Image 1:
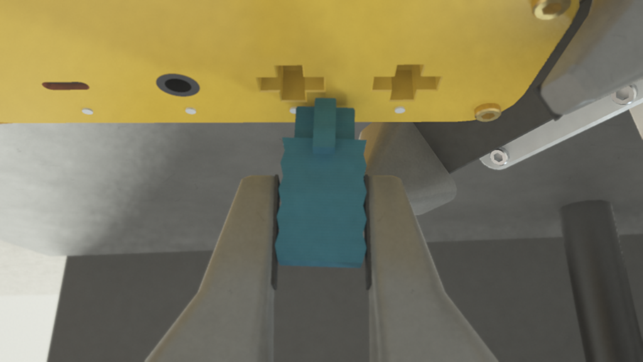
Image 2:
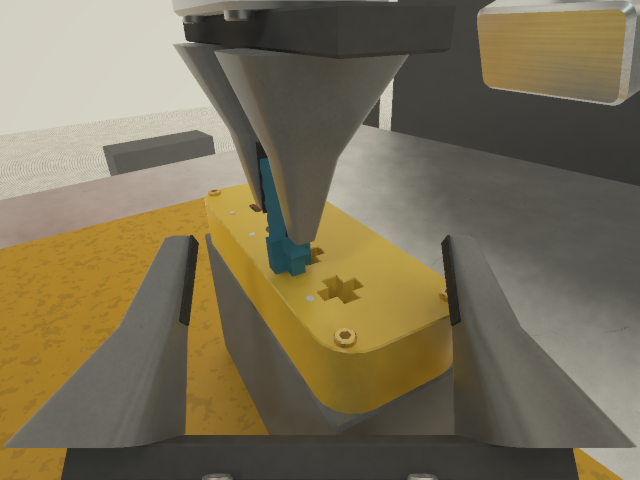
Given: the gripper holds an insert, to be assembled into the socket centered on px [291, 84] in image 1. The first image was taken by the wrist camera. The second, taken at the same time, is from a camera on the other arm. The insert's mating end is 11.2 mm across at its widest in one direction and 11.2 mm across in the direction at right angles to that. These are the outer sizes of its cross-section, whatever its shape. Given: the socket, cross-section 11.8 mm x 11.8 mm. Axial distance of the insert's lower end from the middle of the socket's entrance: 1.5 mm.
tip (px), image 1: (325, 111)
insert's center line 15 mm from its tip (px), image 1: (322, 184)
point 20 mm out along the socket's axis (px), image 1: (288, 187)
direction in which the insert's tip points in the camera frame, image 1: [0.03, -0.94, 0.34]
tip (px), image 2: (290, 266)
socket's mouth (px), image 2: (304, 254)
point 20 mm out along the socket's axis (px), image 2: (300, 192)
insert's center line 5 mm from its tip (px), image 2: (289, 250)
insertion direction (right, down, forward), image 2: [0.03, 0.88, 0.47]
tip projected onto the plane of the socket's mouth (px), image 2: (291, 270)
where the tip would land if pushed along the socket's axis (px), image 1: (325, 104)

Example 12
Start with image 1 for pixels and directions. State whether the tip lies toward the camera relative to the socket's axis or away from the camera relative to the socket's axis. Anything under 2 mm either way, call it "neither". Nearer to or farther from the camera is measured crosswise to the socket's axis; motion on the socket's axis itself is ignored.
away

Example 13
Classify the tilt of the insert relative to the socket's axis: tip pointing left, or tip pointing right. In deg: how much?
1.5° right

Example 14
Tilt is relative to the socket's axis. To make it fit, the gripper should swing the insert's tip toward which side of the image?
Left

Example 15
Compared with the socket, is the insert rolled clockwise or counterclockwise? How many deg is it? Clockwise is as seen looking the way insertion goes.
1.1° clockwise

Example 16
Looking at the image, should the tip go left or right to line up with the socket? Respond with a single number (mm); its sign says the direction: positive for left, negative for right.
6.5

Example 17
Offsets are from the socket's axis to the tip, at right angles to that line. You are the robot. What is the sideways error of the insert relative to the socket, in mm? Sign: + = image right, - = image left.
+6.5 mm
